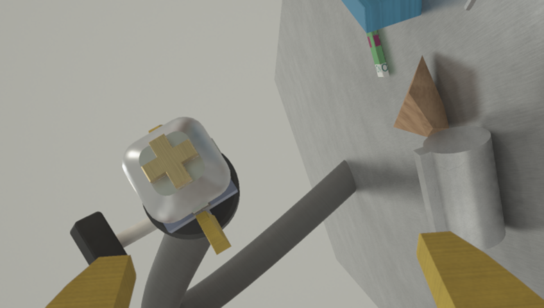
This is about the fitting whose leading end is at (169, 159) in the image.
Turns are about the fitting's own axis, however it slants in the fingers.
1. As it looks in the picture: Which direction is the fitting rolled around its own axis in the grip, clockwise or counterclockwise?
counterclockwise
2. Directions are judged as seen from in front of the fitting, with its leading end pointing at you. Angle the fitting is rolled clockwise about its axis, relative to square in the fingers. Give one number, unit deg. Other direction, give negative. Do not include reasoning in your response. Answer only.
-2
